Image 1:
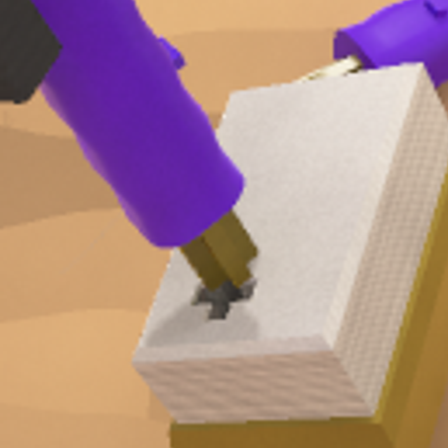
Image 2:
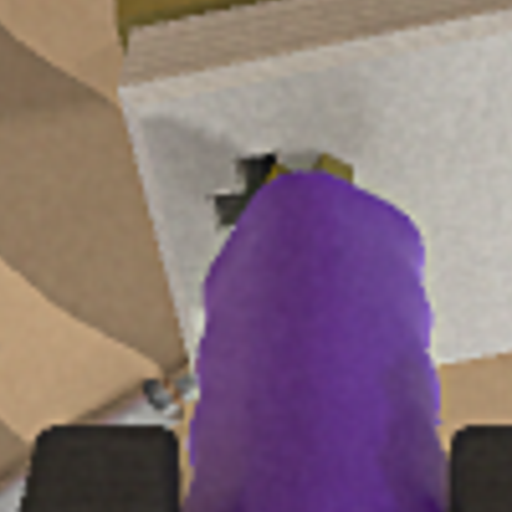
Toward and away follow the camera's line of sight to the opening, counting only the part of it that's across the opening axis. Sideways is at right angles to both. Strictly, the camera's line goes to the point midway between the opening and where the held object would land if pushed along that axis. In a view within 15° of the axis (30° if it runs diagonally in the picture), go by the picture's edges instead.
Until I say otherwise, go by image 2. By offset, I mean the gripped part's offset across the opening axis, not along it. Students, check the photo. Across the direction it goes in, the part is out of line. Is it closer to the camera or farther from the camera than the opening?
Closer
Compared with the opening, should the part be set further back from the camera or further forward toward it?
Further back
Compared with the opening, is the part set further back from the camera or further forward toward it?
Further forward
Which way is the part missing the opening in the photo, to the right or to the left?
It's missing it to the right.
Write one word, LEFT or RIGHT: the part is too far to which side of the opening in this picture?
RIGHT
